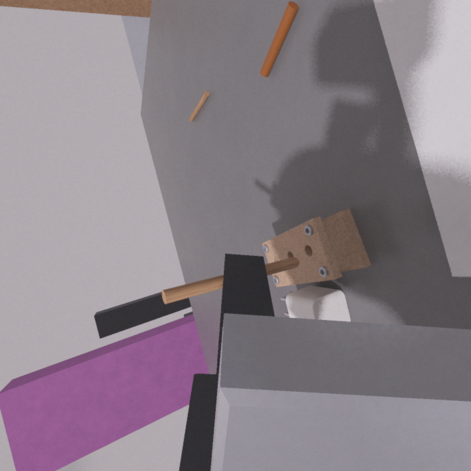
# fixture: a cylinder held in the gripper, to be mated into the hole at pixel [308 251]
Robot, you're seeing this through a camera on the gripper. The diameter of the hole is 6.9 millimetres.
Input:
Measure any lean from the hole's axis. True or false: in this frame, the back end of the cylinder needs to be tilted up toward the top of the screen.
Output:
False

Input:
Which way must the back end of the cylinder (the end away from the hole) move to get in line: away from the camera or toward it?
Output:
Away from the camera

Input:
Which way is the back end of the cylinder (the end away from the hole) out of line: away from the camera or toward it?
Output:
Toward it

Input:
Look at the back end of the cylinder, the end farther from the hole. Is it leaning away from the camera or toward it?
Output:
Toward it

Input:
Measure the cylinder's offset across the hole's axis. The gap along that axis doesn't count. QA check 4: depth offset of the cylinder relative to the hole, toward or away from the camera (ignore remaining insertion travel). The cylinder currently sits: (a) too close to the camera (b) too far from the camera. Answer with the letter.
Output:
a

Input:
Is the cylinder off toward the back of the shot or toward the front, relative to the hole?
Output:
Toward the front

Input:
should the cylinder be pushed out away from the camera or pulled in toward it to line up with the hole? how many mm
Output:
pushed out away from the camera, 9.4 mm

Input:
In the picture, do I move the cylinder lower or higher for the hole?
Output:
Move it higher in the picture.

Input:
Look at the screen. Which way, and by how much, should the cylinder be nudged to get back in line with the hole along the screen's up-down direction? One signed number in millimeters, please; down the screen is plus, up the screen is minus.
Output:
-3.9 mm
